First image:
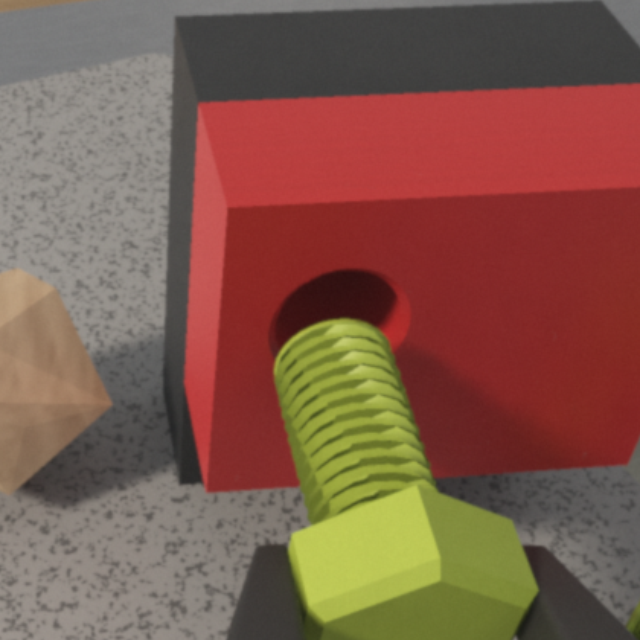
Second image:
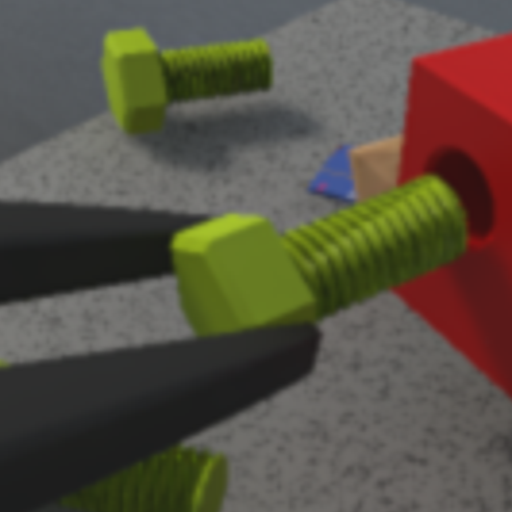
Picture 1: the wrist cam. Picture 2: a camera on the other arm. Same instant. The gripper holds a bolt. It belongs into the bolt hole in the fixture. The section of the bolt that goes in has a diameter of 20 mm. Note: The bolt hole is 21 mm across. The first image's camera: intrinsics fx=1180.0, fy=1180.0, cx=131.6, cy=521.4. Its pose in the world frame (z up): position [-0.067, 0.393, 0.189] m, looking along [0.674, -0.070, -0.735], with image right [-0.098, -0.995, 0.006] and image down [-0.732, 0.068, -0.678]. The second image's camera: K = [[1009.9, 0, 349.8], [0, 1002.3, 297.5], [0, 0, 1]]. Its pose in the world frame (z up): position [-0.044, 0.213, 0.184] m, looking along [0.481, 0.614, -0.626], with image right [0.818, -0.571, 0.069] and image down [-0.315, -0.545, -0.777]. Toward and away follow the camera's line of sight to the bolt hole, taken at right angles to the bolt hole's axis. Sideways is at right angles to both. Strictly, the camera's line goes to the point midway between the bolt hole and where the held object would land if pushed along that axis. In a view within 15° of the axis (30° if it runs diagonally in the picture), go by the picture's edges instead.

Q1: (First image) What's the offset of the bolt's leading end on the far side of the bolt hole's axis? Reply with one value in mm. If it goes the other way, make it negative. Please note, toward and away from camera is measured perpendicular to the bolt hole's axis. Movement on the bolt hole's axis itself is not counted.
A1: 3.8

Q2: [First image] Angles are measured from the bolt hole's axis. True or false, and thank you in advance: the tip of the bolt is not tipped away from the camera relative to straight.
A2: True

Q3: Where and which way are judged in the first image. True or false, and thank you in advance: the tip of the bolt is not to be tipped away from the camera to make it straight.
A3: False

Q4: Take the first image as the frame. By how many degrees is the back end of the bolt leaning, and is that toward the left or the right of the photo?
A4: 2°, toward the left.

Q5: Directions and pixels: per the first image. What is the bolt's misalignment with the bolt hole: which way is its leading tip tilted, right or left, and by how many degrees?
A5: Right, 2 degrees
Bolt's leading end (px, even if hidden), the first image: (330, 360)
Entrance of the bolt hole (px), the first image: (339, 328)
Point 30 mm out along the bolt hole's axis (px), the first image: (383, 453)
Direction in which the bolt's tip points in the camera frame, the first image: [-0.10, -0.78, 0.62]
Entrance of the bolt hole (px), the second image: (457, 199)
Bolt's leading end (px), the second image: (441, 218)
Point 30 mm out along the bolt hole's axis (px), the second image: (341, 239)
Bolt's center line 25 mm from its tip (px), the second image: (345, 258)
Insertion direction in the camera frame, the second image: [0.82, -0.31, 0.48]
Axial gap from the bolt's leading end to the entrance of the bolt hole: 2.7 mm
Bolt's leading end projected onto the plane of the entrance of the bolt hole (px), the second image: (450, 214)
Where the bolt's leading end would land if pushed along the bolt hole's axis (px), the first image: (327, 350)

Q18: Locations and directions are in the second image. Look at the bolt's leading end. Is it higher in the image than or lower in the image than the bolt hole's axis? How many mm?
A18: 2.6 mm lower

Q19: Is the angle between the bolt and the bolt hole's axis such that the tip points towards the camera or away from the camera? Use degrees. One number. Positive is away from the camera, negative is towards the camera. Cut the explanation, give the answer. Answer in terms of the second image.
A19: -3
